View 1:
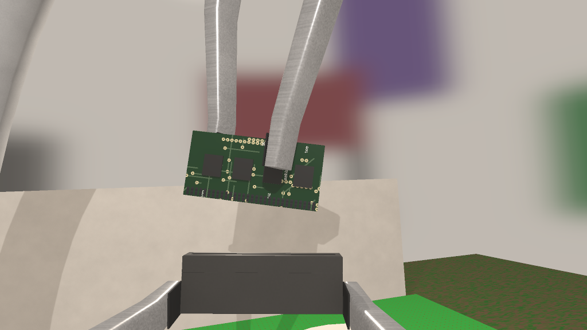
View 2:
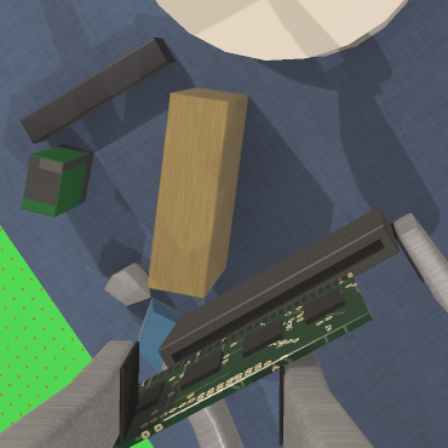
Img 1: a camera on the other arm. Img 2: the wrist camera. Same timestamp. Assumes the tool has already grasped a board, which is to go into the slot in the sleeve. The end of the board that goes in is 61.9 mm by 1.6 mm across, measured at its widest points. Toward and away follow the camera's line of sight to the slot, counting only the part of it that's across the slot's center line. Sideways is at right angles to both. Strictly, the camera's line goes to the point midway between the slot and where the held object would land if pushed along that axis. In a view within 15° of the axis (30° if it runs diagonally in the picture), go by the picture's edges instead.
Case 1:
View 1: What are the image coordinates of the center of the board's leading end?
x=249, y=203

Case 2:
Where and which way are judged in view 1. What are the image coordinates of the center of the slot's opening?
x=263, y=254

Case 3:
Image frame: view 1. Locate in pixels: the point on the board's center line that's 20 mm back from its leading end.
x=255, y=159

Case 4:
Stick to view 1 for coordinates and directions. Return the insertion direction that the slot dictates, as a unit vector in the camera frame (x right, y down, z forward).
[-0.01, 1.00, -0.10]

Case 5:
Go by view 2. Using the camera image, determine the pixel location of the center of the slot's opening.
x=275, y=302

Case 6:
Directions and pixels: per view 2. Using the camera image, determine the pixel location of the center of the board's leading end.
x=232, y=338

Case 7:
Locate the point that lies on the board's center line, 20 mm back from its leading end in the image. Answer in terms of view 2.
x=225, y=373

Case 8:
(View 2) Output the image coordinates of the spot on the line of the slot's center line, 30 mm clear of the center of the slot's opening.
x=260, y=349

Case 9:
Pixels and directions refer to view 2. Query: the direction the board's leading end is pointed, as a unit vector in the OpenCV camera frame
[0.00, 0.01, 1.00]

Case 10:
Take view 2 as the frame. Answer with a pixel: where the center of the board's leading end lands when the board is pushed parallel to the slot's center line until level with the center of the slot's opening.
x=246, y=305

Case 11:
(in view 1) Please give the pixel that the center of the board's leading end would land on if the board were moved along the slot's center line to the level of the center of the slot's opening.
x=248, y=252

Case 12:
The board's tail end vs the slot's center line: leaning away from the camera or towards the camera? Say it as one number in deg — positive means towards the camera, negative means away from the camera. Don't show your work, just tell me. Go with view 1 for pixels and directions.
+1

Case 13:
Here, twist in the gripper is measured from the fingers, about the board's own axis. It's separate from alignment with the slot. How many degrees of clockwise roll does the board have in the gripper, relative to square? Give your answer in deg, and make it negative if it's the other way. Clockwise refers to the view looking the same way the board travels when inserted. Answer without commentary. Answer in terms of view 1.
-29

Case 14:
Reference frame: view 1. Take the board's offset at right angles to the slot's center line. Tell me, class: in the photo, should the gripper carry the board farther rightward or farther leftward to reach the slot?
It should carry it farther rightward.

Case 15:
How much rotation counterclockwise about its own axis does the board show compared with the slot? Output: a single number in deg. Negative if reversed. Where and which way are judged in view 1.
-3

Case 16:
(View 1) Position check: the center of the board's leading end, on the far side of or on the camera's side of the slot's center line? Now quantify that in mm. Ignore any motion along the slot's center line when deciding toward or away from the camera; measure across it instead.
4 mm to the far side

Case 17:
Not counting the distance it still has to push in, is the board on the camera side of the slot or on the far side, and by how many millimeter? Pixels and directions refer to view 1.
On the far side, 4 mm.

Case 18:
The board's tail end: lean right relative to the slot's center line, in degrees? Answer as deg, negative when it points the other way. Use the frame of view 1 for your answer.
+6

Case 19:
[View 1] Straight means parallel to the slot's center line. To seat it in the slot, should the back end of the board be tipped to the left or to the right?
left

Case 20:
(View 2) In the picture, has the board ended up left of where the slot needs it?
Yes

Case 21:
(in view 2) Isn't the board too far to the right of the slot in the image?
No

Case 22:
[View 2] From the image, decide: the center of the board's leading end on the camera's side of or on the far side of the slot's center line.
Far side

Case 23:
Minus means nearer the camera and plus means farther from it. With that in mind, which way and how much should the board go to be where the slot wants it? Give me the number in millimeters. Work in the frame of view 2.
-4 mm
